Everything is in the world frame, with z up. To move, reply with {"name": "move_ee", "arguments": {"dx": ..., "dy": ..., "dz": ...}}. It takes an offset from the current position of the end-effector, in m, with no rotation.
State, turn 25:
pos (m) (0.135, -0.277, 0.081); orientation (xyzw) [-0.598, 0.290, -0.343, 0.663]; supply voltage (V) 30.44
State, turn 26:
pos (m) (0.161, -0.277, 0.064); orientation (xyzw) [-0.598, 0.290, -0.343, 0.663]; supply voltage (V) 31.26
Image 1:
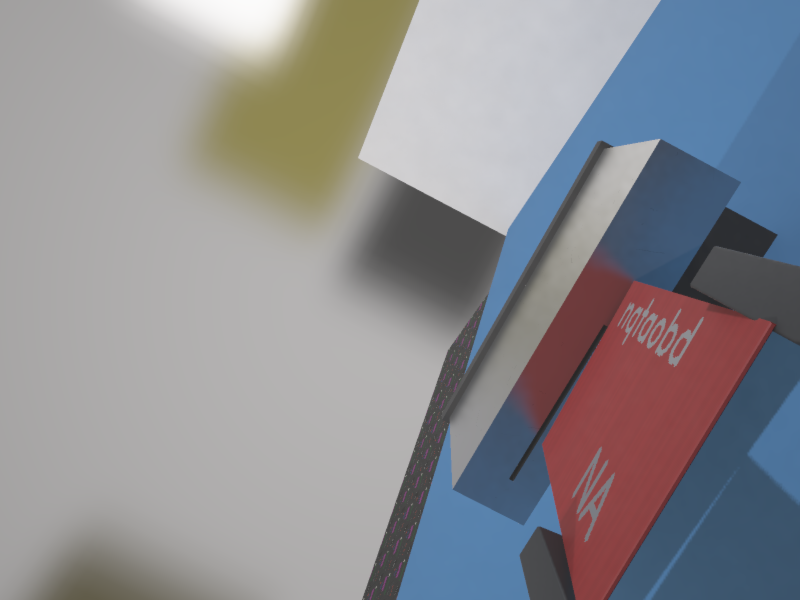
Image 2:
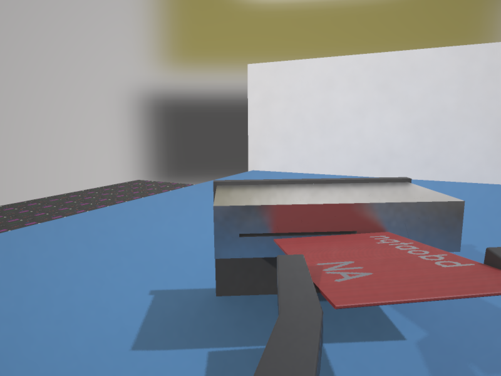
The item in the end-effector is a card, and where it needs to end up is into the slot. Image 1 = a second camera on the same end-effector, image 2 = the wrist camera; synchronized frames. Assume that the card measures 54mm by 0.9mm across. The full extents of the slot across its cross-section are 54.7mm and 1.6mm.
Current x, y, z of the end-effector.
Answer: (0.161, -0.277, 0.064)
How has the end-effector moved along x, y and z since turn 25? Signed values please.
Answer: (0.026, 0.000, -0.017)
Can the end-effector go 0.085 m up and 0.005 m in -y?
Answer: {"name": "move_ee", "arguments": {"dx": 0.000, "dy": -0.005, "dz": 0.085}}
